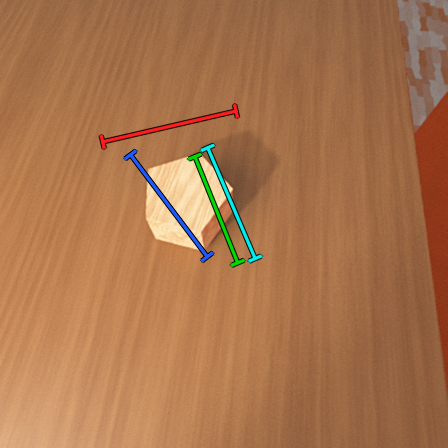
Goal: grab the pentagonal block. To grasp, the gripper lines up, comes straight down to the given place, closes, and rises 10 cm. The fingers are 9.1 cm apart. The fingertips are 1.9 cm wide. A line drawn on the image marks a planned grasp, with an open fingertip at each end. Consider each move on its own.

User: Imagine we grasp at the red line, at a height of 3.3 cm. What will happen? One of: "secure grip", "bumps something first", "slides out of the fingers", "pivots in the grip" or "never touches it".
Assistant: never touches it

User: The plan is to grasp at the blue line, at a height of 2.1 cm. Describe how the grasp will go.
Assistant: It's held firmly, and lifts cleanly.

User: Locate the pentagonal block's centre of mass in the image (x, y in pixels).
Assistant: (188, 203)
